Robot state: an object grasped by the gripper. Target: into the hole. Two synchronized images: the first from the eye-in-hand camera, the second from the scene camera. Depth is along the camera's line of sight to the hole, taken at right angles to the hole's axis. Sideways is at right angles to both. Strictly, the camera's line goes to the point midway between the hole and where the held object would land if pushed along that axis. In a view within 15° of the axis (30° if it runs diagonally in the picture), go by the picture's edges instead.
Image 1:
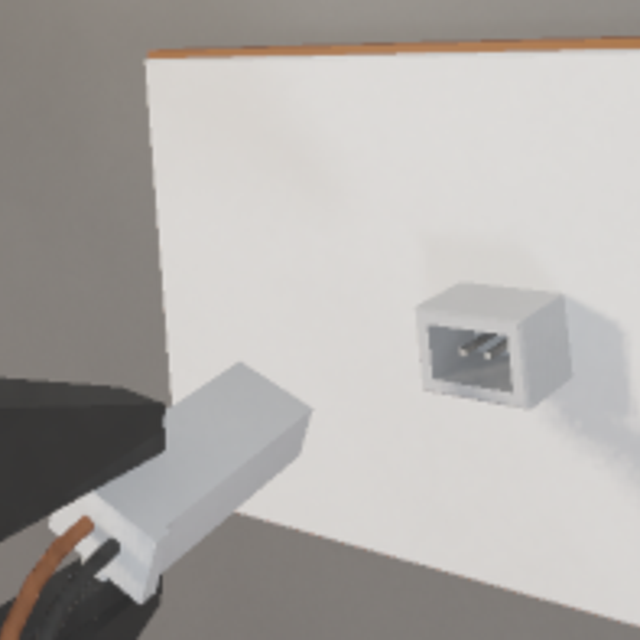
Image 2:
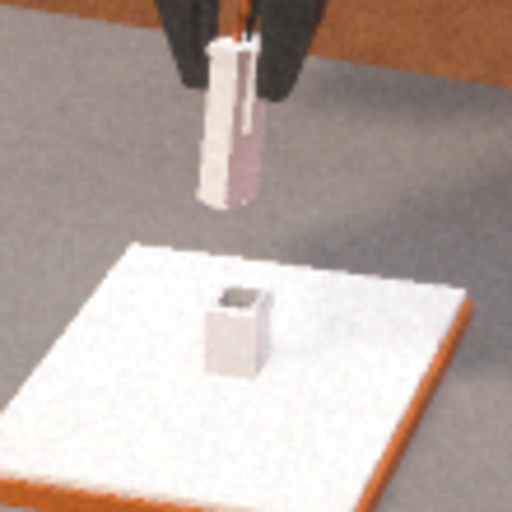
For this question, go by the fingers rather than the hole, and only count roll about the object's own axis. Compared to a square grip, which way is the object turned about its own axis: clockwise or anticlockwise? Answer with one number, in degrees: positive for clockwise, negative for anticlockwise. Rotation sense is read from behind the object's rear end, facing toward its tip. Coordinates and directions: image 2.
17
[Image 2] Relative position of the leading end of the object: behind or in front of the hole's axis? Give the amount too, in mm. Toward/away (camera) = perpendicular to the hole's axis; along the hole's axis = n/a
11 mm in front
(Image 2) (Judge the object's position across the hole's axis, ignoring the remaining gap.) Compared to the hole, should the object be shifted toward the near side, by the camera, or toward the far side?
Toward the far side, 11 mm.
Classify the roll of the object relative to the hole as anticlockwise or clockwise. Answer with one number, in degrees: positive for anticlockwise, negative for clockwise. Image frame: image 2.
-24
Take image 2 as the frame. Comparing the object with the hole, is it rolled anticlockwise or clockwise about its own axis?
clockwise
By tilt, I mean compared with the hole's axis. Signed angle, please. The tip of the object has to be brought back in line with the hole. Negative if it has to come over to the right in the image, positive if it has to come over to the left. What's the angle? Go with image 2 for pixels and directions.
-4°
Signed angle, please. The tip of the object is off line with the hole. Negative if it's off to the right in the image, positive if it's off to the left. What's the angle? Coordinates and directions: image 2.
4°
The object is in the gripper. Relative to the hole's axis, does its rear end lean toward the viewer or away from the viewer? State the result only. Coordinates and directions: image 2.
away
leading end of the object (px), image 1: [271, 406]
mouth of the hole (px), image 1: [469, 357]
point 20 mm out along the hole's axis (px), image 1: [378, 417]
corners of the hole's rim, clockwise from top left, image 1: [427, 324], [507, 335], [513, 393], [432, 379]
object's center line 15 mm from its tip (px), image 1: [188, 468]
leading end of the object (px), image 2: [227, 201]
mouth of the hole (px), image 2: [238, 297]
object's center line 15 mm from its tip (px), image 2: [235, 116]
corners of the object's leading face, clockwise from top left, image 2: [197, 201], [230, 191], [256, 200], [223, 210]
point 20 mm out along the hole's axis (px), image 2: [241, 188]
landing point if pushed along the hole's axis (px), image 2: [224, 322]
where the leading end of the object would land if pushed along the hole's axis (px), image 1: [377, 346]
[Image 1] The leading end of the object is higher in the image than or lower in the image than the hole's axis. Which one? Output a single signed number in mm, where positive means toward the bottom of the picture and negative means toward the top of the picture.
-6
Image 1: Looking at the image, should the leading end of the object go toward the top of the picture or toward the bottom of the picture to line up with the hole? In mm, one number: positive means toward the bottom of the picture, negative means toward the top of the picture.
6
